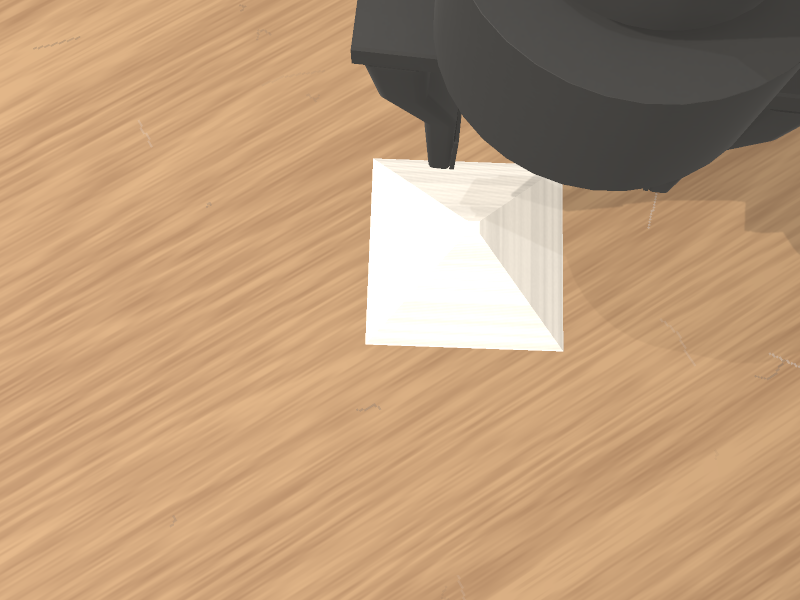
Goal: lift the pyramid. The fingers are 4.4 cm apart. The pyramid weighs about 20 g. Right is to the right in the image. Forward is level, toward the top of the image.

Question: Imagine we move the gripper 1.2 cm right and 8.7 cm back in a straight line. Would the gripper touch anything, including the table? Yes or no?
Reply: No
